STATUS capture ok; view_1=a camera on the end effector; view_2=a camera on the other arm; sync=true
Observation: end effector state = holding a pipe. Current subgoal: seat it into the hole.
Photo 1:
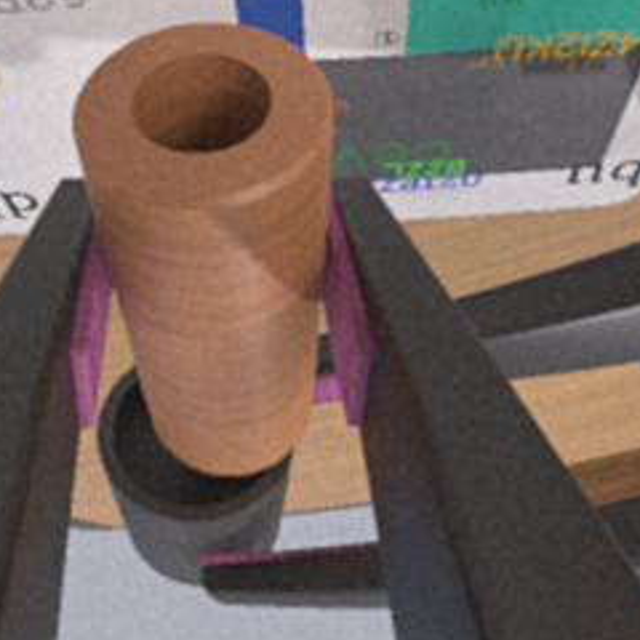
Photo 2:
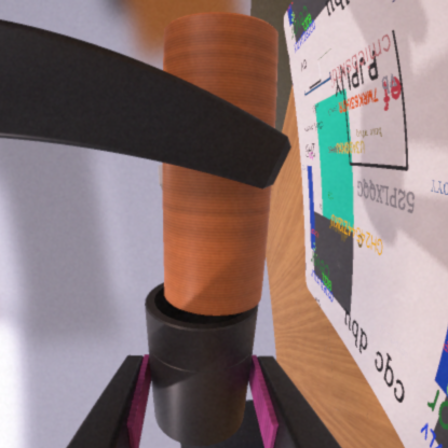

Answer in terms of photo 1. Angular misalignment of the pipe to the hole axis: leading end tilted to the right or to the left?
right

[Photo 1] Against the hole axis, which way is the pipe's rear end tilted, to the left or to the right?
left

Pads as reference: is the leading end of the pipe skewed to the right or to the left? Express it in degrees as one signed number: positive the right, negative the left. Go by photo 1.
4

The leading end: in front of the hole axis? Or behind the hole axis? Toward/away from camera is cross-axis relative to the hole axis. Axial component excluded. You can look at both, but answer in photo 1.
behind

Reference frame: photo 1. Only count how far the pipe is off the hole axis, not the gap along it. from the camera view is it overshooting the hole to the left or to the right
to the right
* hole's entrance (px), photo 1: (195, 429)
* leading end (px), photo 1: (231, 400)
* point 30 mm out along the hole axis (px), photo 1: (186, 328)
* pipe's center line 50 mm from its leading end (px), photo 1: (208, 175)
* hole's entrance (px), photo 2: (201, 298)
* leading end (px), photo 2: (213, 292)
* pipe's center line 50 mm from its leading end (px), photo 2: (220, 72)
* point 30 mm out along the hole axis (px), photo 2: (204, 181)
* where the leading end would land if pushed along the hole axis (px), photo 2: (212, 308)
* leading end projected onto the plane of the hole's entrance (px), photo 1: (231, 413)
